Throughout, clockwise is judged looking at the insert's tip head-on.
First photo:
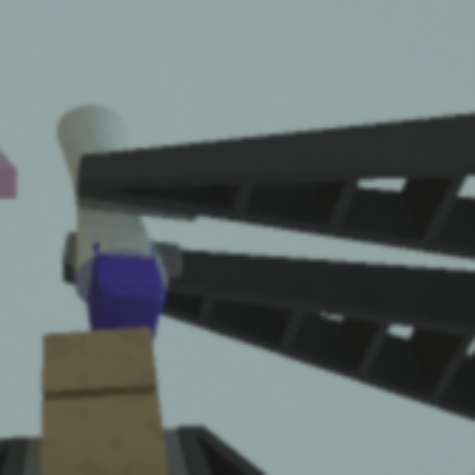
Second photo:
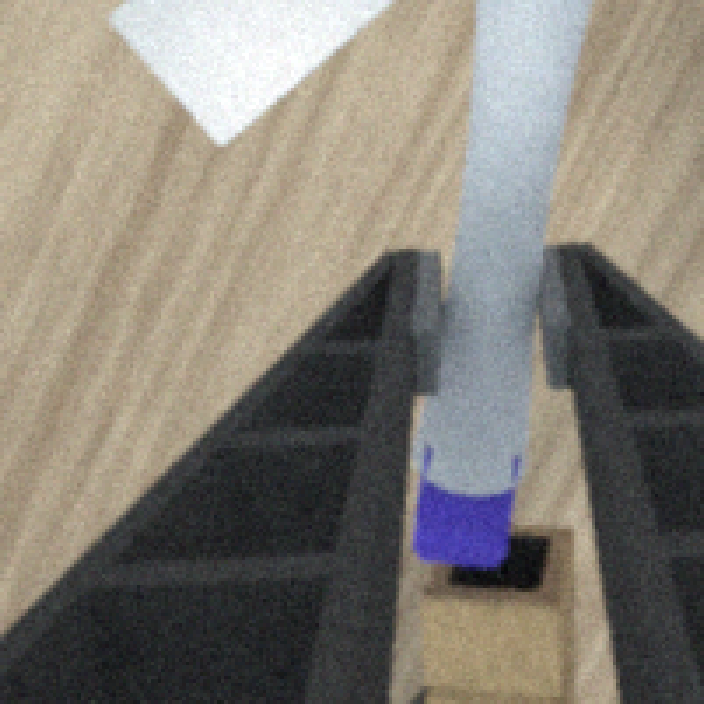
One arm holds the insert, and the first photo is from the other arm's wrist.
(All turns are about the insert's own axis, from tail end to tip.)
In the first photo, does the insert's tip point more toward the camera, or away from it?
toward
